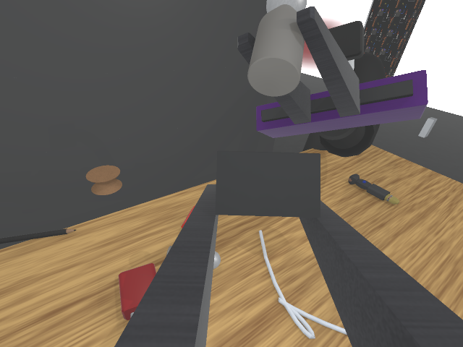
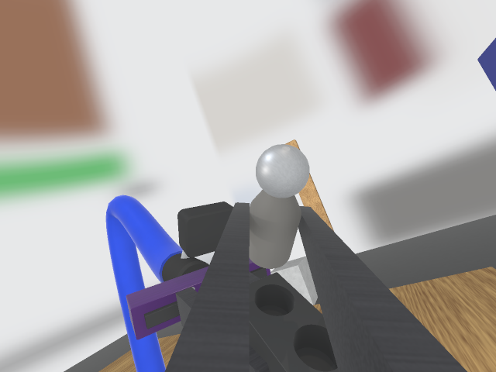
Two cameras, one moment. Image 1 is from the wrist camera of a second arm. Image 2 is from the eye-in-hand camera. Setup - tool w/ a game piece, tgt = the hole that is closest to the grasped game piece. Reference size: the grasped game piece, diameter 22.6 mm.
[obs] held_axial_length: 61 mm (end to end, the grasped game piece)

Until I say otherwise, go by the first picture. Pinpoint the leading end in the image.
(273, 79)

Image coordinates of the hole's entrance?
(256, 158)

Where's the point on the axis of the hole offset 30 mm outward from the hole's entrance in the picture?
(258, 90)

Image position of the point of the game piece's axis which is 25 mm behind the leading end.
(280, 38)

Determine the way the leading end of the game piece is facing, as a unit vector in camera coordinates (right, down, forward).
[-0.20, 0.91, -0.37]

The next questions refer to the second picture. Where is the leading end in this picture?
(268, 249)

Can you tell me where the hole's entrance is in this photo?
(274, 299)

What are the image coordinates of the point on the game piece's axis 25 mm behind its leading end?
(274, 216)

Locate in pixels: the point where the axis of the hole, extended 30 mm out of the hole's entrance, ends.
(278, 255)

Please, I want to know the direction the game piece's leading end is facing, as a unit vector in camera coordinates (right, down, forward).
[-0.05, 0.75, 0.66]

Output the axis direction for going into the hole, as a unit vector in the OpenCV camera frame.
[-0.04, 0.93, 0.37]

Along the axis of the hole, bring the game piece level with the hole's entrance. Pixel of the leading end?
(264, 301)

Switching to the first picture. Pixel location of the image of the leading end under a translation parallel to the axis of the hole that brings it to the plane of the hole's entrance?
(271, 158)

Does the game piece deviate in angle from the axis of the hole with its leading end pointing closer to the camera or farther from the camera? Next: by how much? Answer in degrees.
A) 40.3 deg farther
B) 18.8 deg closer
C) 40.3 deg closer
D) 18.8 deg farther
B

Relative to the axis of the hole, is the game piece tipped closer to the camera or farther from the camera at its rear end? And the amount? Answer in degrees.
18.8 deg farther

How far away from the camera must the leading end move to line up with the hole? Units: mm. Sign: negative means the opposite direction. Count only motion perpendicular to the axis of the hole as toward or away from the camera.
0.5

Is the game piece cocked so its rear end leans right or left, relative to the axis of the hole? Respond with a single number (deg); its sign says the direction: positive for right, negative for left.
7.5

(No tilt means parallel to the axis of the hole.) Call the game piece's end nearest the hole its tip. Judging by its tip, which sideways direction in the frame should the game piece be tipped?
Right
